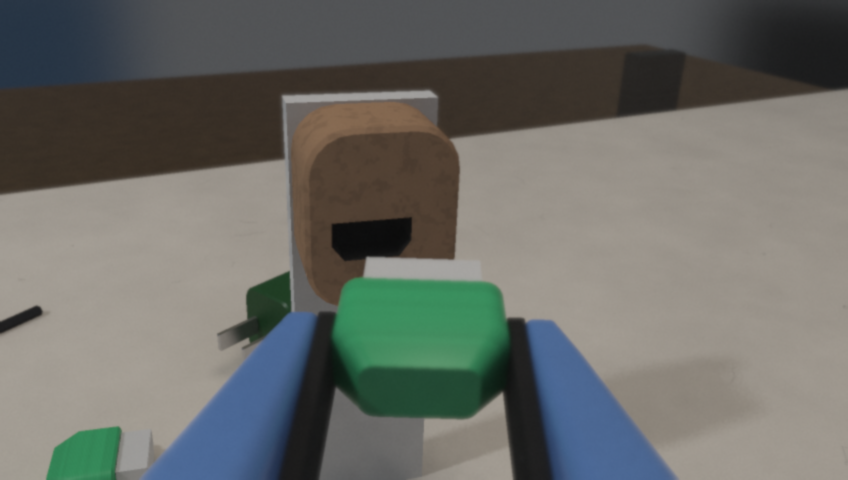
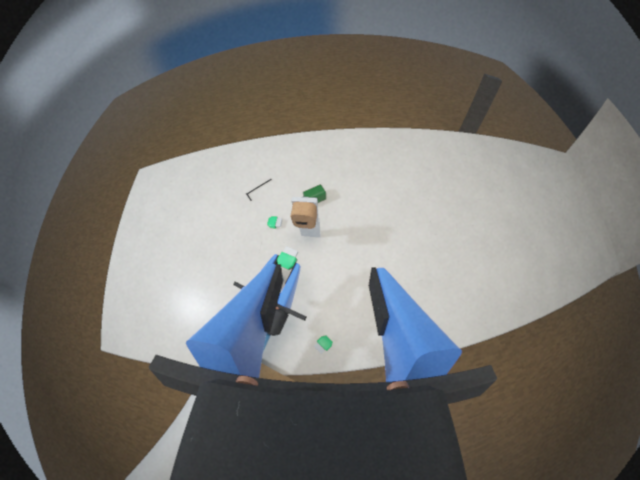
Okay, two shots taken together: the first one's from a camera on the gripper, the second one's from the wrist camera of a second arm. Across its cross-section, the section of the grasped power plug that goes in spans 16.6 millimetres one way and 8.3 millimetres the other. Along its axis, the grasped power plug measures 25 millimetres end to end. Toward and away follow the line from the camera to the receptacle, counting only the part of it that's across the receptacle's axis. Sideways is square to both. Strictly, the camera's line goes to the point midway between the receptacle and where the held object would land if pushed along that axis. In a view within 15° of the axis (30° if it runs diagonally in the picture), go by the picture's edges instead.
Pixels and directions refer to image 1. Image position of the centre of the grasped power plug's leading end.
(422, 282)

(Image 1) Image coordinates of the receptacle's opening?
(372, 239)

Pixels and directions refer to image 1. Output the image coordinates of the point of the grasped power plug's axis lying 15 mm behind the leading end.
(420, 341)

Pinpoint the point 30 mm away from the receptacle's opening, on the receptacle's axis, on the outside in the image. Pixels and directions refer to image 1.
(410, 309)

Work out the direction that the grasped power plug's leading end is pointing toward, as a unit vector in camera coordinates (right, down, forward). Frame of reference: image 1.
[0.02, -0.48, 0.88]

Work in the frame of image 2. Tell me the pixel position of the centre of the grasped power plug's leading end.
(292, 249)

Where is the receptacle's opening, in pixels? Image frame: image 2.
(301, 223)

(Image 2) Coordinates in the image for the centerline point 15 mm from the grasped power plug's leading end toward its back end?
(287, 260)

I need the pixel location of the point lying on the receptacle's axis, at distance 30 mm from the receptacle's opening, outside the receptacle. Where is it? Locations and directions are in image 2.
(298, 243)

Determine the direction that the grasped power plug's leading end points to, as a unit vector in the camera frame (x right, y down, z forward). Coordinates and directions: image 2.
[0.40, -0.87, 0.29]

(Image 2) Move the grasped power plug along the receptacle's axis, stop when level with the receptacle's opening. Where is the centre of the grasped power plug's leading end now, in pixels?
(298, 218)

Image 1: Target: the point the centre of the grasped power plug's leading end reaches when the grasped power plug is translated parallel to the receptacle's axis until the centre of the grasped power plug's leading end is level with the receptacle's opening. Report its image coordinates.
(359, 180)

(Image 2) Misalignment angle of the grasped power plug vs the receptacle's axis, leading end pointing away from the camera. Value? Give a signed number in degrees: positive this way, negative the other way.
-8

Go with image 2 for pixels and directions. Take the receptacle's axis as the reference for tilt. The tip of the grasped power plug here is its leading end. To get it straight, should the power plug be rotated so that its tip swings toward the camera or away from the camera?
Away from the camera

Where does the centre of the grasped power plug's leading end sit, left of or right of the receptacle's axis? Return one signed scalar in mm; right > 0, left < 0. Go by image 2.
-5.5

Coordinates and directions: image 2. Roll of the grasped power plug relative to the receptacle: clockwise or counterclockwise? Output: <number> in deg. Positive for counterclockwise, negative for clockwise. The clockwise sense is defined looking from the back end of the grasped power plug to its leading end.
1

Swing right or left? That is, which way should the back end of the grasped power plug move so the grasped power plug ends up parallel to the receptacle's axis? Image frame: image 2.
Right

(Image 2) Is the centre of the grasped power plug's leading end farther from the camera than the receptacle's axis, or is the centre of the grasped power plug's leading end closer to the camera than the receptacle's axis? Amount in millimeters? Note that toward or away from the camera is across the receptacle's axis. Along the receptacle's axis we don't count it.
12.5 mm closer

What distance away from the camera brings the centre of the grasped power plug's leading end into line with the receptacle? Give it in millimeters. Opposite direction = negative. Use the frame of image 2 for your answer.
12.5
